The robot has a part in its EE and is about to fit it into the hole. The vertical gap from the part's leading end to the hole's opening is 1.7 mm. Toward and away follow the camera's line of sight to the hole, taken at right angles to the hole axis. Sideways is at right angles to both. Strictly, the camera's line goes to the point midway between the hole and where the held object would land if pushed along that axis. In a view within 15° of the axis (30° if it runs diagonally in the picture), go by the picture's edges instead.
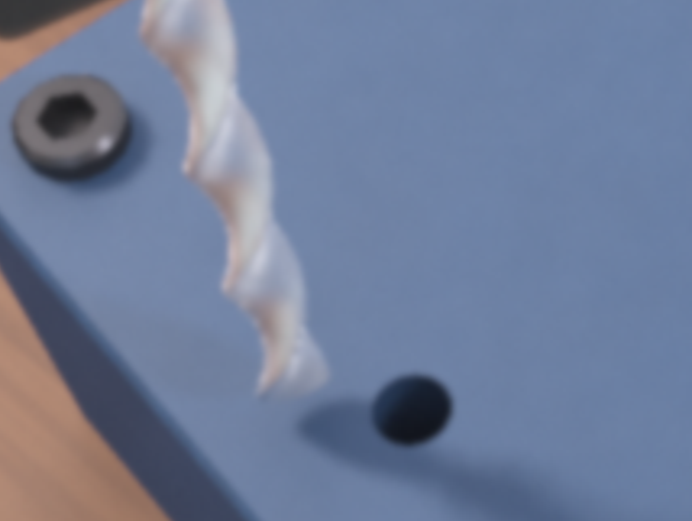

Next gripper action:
Swing the part's rear end 3° left, pivoting on its leading end. Shift the part 4.5 mm right and 2.5 mm closer to the camera. Then slide it straight in.
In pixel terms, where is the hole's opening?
[412, 410]
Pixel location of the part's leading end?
[293, 384]
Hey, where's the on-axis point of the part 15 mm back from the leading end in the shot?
[233, 187]
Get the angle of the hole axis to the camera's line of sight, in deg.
31
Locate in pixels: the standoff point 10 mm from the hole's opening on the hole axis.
[371, 296]
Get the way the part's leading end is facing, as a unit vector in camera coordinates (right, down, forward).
[-0.04, 0.53, 0.85]
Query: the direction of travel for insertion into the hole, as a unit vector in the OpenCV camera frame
[0.01, 0.48, 0.87]
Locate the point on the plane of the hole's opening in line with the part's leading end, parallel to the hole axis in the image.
[301, 402]
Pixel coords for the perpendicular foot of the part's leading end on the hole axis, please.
[405, 391]
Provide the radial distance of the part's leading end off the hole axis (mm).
5.1
